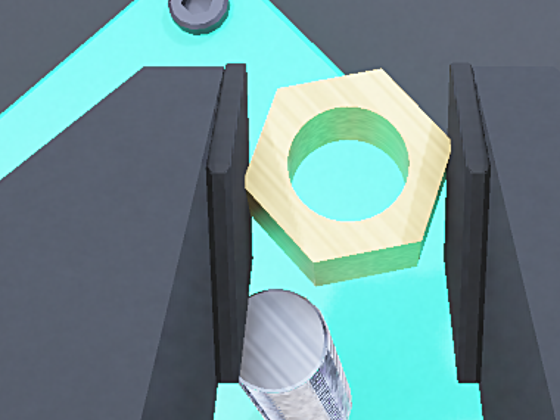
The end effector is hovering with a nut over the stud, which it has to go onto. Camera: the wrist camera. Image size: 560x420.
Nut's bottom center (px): (348, 194)
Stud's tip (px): (274, 339)
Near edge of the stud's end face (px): (290, 389)
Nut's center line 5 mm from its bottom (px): (348, 171)
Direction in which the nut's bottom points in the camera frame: [0.00, 0.33, 0.94]
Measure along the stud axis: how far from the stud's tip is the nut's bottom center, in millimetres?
Unclear when looking along the axis: roughly 0 to 9 mm. A look from the side would help.
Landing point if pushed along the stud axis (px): (350, 203)
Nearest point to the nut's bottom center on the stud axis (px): (270, 332)
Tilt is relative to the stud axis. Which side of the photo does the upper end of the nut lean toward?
The right.
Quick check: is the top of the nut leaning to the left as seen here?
No.
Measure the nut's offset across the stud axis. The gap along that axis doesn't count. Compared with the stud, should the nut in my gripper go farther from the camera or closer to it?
It should go closer to the camera.
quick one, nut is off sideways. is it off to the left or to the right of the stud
to the right
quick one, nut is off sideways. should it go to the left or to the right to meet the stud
to the left
